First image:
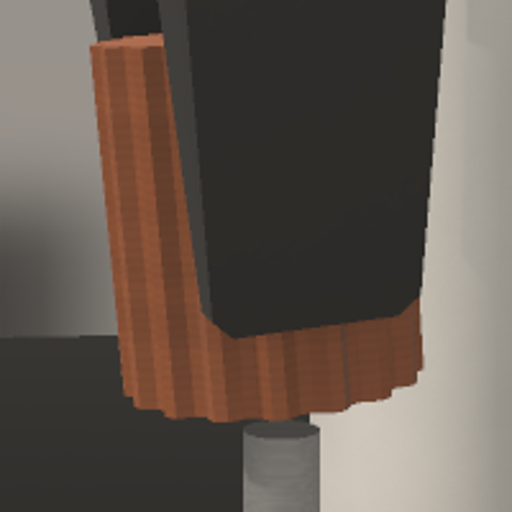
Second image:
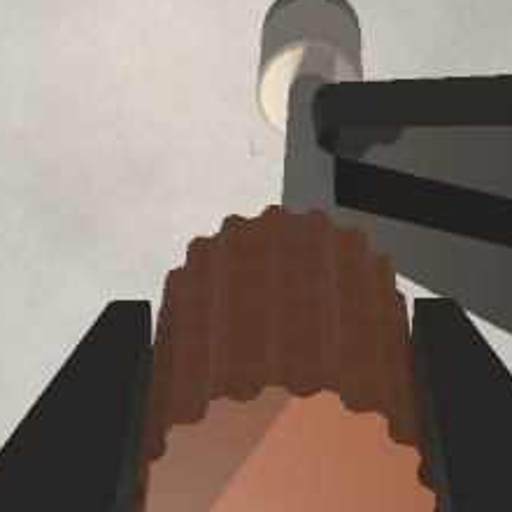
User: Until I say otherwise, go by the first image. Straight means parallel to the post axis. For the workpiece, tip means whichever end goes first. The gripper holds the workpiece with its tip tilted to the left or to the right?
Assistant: The tip is tilted to the right.
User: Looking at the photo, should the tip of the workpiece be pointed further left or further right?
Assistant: It should be pointed further left.
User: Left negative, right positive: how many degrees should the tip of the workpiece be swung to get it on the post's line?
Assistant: -4°
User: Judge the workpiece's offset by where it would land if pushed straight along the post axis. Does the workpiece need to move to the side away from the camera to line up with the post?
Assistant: No
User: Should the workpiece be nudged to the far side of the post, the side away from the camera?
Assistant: No
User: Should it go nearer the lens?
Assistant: Yes
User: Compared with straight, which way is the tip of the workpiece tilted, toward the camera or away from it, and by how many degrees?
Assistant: Away from the camera, 3°
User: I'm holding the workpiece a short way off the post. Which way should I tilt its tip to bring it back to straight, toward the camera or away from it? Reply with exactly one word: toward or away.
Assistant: toward
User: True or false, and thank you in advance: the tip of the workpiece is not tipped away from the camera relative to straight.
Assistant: False
